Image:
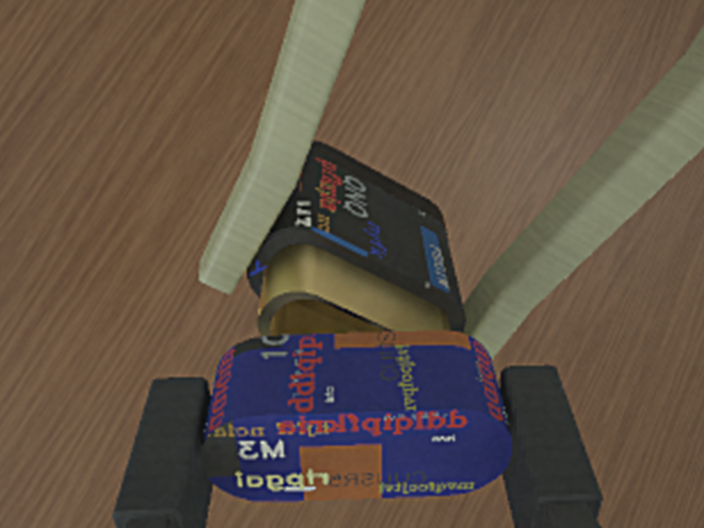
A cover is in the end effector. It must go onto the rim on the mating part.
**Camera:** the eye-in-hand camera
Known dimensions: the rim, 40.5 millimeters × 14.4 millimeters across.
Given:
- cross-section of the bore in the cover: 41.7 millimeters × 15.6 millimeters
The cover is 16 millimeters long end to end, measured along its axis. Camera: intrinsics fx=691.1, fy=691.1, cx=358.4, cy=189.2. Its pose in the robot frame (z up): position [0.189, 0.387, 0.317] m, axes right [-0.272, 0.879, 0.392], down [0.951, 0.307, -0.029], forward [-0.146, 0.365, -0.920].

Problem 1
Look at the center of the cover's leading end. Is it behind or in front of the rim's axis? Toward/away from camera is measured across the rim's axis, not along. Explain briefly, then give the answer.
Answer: Leading end at (354, 375), rim at (361, 351)
Gap along the axis ≈ 8.8 mm
Pushed straight on, it lands at (353, 338)
Its miss has a component of 13.2 px toward the viewer
Scale that way ≈ 4.02 px/mm
Offset = 13.2 / 4.02 = 3.3 mm
Final answer: In front
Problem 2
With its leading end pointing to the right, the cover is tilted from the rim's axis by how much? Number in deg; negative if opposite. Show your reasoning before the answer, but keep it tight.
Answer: Leading end at (354, 375)
10 mm back along its center line: (356, 424)
If it were straight, that would be at (356, 424)
The difference has a component of 0.0 px to the left
At about 6.39 px/mm, that's 0.0 / 6.39 = 0.0 mm
Its back end leans asin(0.0 / 10) = 0° that way
Final answer: 0
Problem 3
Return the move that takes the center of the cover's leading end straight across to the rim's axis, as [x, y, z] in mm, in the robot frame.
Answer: [2.0, 2.7, -1.2]
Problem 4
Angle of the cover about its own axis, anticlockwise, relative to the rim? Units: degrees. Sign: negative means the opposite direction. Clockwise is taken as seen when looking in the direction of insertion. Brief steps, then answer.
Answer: Across its leading end, its midline runs from (218, 380) to (490, 371)
Matched to the rim, that would run from (232, 322) to (463, 422)
So it's rolled about 34° anticlockwise
Final answer: 34
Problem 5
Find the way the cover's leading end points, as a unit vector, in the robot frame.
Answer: [-0.62, 0.12, -0.77]
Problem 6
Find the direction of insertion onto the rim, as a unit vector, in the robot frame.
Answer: [-0.62, 0.12, -0.77]
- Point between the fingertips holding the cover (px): (355, 406)
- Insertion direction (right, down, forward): [-0.03, -0.53, 0.85]
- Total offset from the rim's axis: 3.5 mm
